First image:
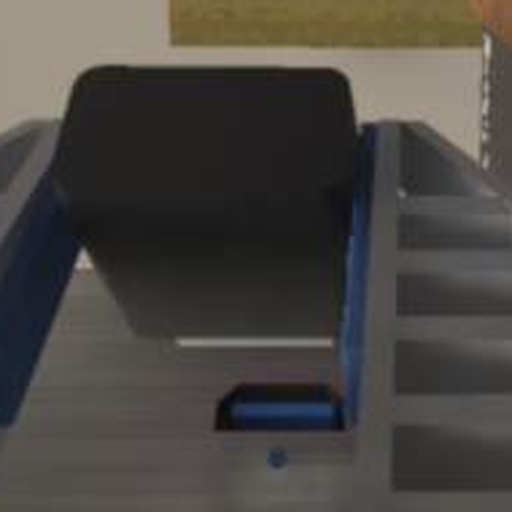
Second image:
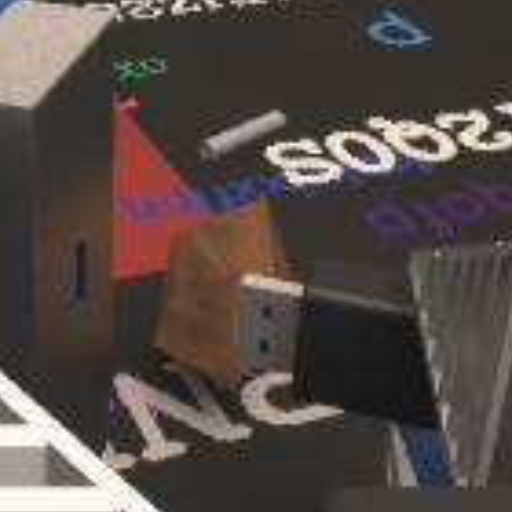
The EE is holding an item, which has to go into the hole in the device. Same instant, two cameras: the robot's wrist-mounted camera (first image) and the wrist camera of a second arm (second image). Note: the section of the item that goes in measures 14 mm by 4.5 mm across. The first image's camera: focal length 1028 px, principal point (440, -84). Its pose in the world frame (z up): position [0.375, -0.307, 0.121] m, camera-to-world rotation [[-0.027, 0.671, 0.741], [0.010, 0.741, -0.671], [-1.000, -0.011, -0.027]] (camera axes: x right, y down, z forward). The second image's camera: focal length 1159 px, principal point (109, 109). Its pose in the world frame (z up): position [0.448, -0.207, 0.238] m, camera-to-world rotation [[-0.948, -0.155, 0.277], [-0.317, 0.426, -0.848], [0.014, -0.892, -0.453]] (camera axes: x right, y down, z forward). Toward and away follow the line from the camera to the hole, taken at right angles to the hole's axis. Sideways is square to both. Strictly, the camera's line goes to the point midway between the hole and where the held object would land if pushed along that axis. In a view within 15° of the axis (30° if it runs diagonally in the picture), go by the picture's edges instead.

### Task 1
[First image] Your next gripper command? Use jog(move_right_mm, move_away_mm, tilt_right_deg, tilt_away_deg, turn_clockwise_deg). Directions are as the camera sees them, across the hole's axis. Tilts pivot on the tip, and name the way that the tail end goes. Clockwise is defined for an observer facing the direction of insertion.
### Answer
jog(0.0, -0.1, 0, 0, 0)

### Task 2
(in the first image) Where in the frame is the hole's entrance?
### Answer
(282, 407)

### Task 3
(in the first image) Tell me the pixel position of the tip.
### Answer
(259, 322)

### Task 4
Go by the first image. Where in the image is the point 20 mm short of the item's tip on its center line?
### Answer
(233, 228)

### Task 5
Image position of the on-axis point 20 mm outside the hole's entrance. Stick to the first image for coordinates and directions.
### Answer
(264, 342)

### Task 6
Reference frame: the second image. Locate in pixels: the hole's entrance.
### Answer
(80, 281)

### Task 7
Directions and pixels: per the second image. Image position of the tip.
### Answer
(240, 314)

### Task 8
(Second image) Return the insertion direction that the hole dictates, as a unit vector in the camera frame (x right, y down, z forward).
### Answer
[-0.95, -0.15, 0.28]

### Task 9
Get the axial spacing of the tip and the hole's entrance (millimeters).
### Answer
25 mm

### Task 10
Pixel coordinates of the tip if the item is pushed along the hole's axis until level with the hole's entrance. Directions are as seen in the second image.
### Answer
(80, 281)

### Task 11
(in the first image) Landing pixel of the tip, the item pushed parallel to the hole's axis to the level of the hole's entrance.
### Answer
(282, 405)
